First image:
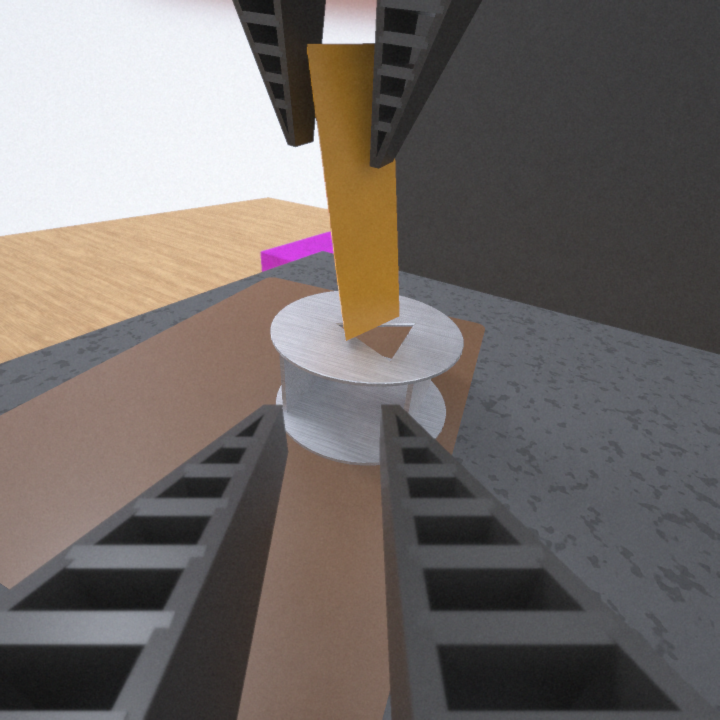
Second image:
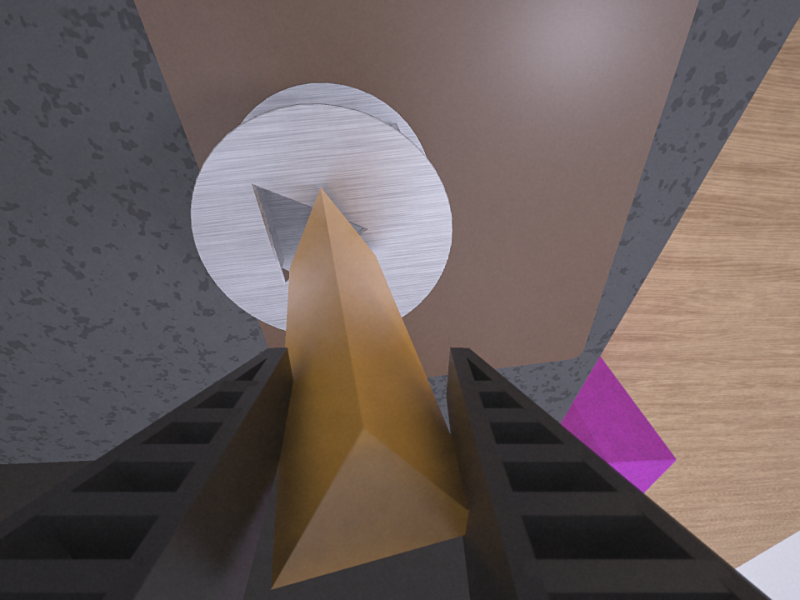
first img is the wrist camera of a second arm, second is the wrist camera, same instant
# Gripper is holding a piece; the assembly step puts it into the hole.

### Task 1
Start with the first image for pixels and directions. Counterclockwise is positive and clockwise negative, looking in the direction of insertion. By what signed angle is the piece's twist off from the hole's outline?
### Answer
-31.3°

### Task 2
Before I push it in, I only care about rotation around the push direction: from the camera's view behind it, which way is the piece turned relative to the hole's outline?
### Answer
Clockwise

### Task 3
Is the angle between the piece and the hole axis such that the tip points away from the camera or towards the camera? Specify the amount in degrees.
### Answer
Away, 3.1 degrees

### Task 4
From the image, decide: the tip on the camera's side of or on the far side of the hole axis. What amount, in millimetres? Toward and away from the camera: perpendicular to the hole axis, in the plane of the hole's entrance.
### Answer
Far side, 4 mm

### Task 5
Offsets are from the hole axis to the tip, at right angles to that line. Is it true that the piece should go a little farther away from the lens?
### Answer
No
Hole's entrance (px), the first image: (380, 334)
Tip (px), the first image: (362, 321)
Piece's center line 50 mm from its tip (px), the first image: (354, 239)
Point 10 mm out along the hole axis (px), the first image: (382, 319)
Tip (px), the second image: (329, 238)
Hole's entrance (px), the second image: (302, 236)
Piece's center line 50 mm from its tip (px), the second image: (338, 292)
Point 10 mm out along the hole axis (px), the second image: (300, 246)
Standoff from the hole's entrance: 6 mm
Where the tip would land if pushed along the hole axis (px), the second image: (330, 232)
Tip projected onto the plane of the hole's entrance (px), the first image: (361, 329)

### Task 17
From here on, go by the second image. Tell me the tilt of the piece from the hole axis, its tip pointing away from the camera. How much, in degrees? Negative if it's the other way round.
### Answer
7.6

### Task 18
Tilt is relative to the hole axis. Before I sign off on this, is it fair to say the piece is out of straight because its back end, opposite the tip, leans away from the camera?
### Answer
No
